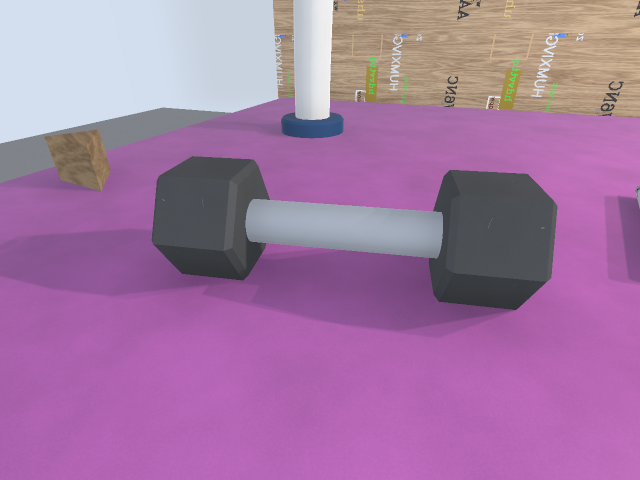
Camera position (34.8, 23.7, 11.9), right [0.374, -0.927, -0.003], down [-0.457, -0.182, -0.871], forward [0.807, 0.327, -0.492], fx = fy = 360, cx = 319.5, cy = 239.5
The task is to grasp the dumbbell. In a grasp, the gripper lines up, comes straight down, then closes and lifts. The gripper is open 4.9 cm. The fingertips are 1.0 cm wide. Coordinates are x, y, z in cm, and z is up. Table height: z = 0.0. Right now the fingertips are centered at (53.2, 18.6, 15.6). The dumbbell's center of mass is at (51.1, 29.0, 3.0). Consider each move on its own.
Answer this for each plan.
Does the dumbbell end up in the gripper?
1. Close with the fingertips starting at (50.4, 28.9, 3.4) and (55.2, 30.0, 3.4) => No
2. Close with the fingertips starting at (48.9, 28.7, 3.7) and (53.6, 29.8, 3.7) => No
